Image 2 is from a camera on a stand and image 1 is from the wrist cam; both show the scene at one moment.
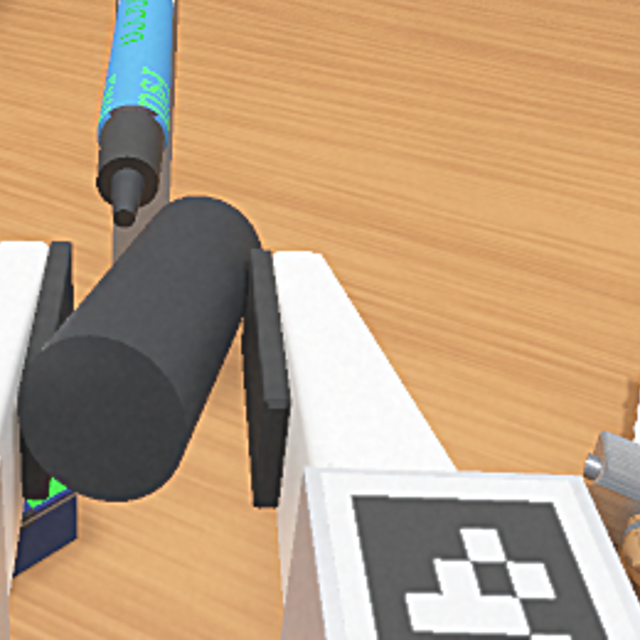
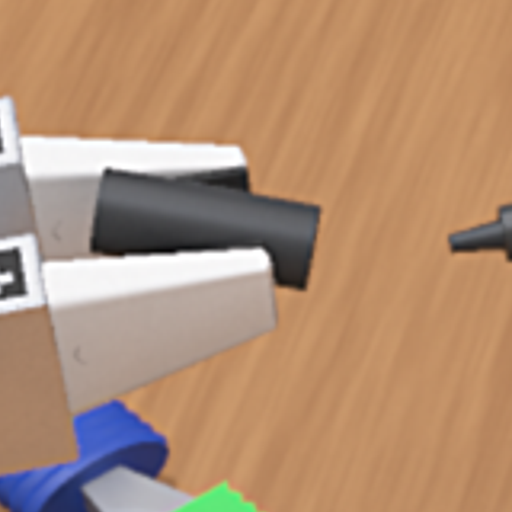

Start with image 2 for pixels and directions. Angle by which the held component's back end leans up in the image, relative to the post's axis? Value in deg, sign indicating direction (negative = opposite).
21
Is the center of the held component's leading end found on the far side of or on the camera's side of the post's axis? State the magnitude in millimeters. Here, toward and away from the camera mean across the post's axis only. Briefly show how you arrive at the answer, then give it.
Image 2: leading end at (314, 248), post at (449, 244)
Image 1: leading end at (203, 253), post at (124, 218)
Let g be the gap along the axis, d the offset away from image 2's camera, and s the offset downward in image 2
s ≈ -3.0 mm
In image 2 it looks 20.1 mm out along the axis: 1.0 g + 0.08 d = 20.1
In image 1 it looks 8.8 mm across the axis (right is positive): -0.75 d + 0.66 s = 8.8
Solving: g = 21.2 mm, d = -14.4 mm
Answer: 14.4 mm to the camera's side
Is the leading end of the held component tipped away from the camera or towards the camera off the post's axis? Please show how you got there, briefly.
If it were straight, the held component would be seen about 87° from end-on
It's seen about 91° from end-on
Its back end leans 91 - 87 = 4° away from the camera, so its leading end points towards the camera
Answer: Towards
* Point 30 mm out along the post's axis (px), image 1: (106, 390)
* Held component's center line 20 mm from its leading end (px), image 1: (149, 340)
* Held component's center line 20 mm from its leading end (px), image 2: (181, 224)
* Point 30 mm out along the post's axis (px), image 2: (257, 279)
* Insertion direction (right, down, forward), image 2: [0.97, -0.19, 0.13]
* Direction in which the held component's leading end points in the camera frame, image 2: [0.98, 0.18, 0.09]
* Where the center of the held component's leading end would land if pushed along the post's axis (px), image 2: (453, 223)
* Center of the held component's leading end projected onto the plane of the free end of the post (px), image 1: (200, 149)
